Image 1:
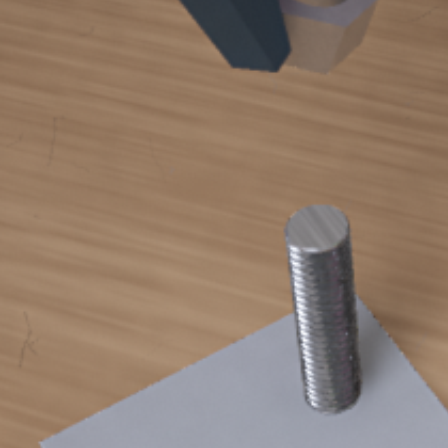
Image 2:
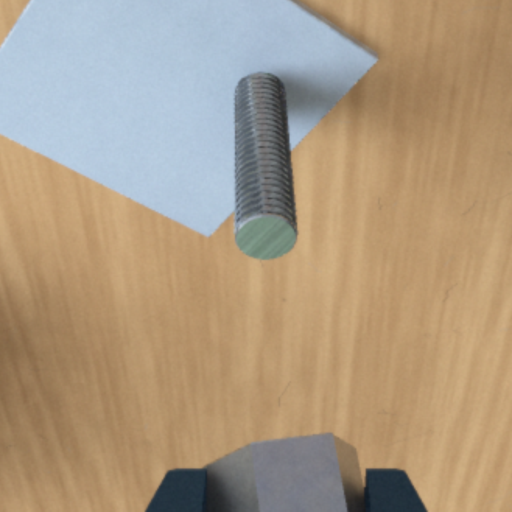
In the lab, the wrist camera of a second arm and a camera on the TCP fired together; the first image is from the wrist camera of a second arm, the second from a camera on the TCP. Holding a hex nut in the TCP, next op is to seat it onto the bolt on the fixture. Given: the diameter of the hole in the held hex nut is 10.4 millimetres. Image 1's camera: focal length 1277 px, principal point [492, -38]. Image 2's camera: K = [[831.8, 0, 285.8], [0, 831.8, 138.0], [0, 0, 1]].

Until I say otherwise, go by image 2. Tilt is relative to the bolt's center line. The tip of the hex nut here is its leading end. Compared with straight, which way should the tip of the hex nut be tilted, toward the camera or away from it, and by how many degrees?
Away from the camera, 19°
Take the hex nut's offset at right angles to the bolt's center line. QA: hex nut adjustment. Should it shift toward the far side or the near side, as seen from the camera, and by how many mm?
Far side, 0.7 mm
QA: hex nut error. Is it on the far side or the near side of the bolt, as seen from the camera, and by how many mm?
Near side, 0.7 mm
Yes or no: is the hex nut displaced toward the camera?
Yes
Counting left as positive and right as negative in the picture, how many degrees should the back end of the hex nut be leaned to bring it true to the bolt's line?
6°
